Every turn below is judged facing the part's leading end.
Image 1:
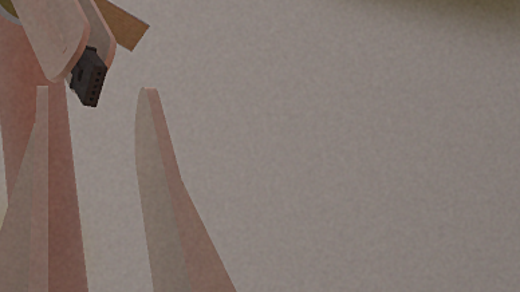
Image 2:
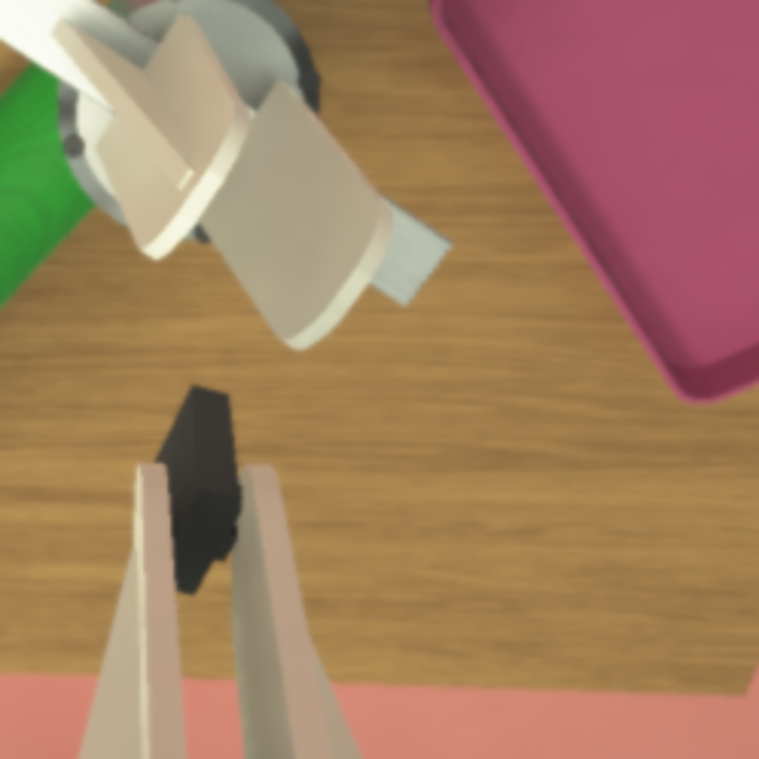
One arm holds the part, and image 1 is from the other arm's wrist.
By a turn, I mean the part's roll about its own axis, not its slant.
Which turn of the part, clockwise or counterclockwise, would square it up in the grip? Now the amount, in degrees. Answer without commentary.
18 degrees clockwise
